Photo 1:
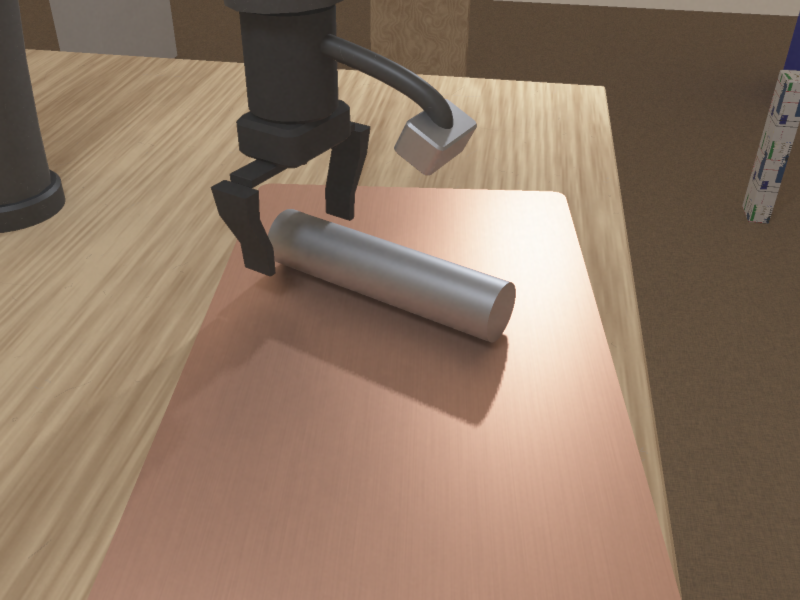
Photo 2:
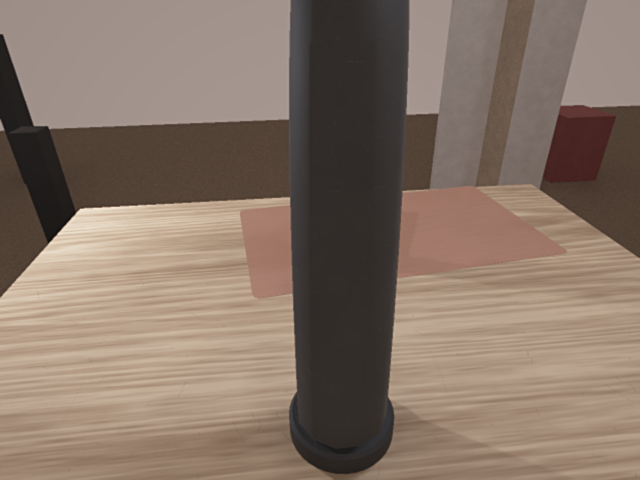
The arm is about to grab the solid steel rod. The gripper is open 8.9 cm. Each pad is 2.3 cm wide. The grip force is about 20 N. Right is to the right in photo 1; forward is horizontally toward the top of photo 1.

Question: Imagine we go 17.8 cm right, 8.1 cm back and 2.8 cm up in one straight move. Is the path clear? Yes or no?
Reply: Yes
